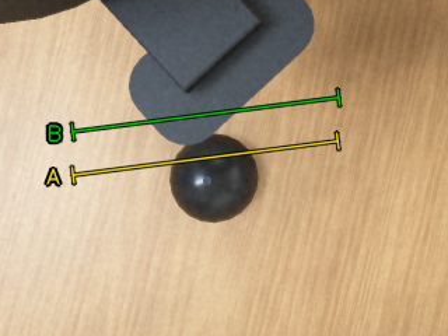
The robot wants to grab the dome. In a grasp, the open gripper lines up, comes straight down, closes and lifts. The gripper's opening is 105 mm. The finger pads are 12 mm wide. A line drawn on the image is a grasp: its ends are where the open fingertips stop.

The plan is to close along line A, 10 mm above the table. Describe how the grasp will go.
It slips out of the fingers as they lift.
